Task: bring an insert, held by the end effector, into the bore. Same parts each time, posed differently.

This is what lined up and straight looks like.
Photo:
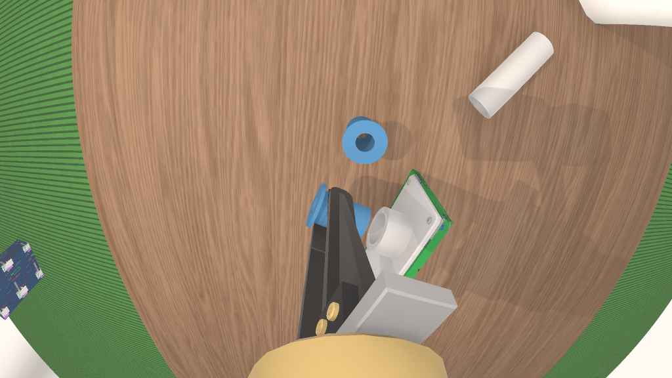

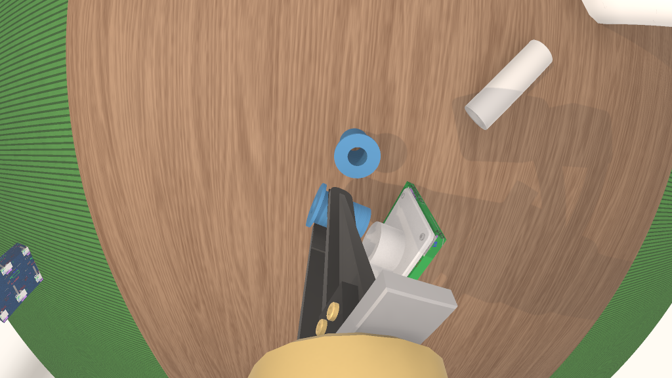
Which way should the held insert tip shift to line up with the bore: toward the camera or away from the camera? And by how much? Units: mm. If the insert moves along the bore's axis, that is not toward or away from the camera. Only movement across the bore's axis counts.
toward, 2 mm
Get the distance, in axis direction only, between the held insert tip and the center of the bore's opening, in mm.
8 mm

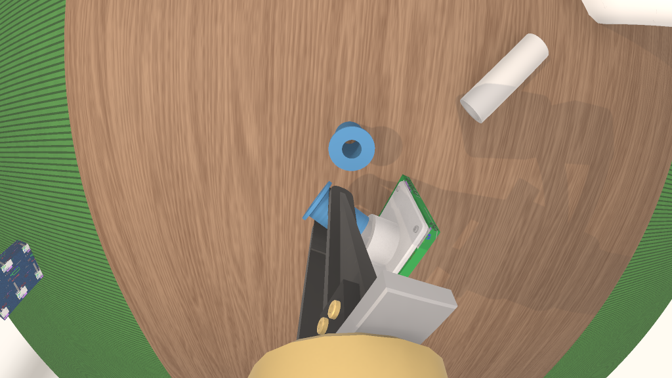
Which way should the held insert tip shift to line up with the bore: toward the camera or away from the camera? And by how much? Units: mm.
away, 1 mm
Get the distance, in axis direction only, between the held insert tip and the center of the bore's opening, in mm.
5 mm

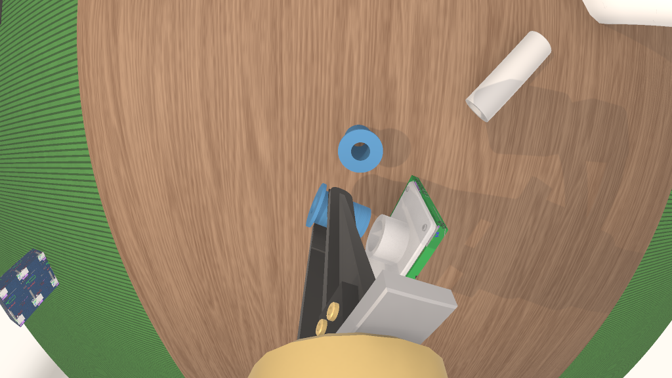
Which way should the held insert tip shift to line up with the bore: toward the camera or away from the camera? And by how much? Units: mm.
away, 2 mm
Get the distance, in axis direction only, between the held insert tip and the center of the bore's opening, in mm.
10 mm

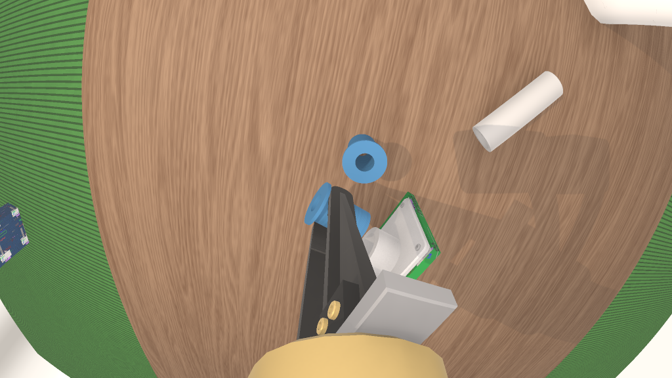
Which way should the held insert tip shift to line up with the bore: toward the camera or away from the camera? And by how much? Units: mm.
away, 1 mm
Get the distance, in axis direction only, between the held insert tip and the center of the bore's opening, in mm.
10 mm

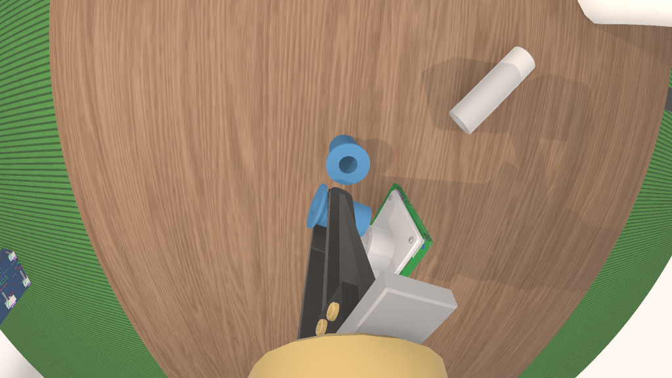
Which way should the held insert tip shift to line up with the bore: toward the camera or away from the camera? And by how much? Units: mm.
away, 9 mm
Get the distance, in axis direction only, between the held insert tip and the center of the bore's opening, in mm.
7 mm

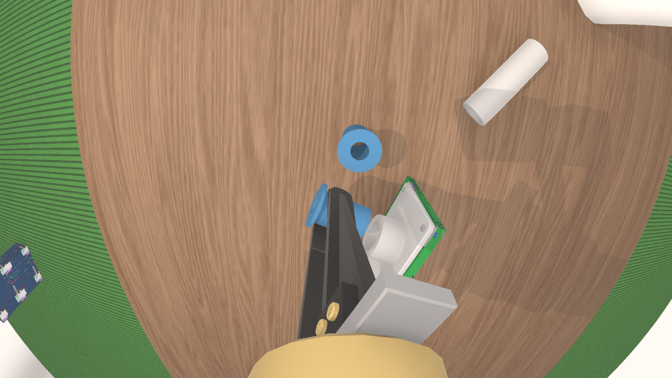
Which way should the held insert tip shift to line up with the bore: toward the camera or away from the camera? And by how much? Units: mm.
away, 3 mm
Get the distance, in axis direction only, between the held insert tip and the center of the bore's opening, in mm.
9 mm

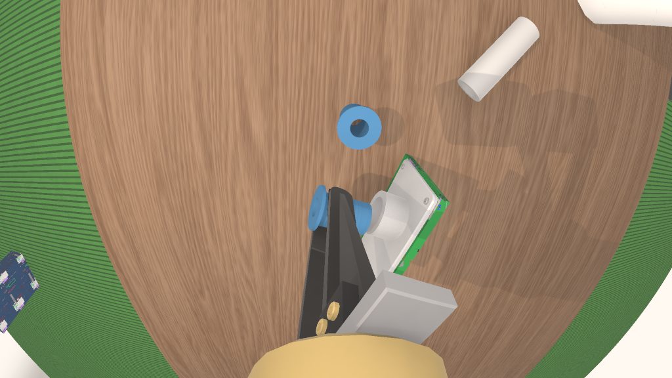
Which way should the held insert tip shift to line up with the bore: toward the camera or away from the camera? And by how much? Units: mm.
away, 2 mm
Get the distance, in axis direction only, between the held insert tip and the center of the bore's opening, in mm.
6 mm
